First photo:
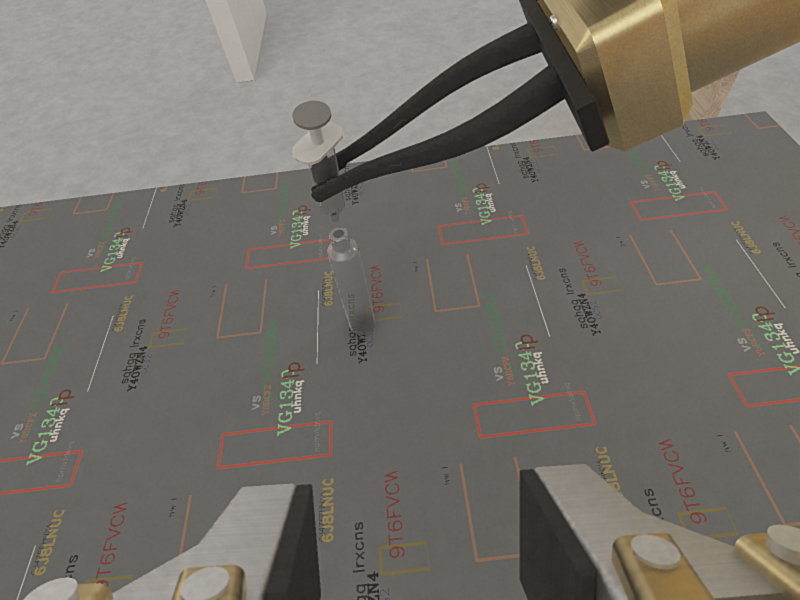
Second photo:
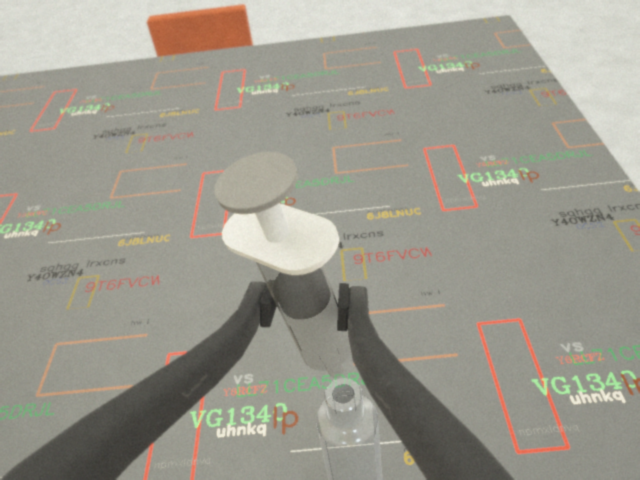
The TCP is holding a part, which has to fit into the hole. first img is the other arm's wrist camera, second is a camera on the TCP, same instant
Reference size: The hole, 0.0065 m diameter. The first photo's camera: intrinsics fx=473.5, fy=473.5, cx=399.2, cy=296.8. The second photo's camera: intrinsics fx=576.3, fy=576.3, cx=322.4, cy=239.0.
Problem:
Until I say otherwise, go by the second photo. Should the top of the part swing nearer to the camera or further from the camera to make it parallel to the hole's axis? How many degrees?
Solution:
further, 2°

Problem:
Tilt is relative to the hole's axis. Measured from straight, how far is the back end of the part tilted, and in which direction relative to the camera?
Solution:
2°, toward the camera

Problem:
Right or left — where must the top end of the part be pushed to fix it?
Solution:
It must be pushed to the right.

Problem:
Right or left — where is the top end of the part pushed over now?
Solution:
It is pushed over to the left.

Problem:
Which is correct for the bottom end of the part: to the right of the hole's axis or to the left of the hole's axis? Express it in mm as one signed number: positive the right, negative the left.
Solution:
-1

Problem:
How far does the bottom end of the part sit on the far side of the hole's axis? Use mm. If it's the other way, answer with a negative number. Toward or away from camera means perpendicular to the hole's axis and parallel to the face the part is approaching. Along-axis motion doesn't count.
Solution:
-1
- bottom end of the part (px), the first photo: (335, 219)
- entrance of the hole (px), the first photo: (338, 233)
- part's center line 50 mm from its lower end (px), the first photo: (319, 150)
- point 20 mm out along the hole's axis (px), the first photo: (331, 207)
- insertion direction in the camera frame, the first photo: [0.08, 0.60, 0.80]
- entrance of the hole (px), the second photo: (343, 393)
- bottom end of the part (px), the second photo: (336, 371)
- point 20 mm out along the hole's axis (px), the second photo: (337, 352)
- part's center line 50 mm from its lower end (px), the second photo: (284, 249)
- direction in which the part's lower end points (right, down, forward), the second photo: [0.24, 0.68, 0.69]
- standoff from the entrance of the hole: 12 mm
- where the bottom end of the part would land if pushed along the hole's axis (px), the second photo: (339, 395)
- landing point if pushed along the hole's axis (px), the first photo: (339, 234)

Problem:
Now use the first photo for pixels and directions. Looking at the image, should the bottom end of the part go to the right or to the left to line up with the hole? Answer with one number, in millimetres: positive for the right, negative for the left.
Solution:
0

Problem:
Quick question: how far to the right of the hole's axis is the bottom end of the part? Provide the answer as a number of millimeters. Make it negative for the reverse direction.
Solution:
0
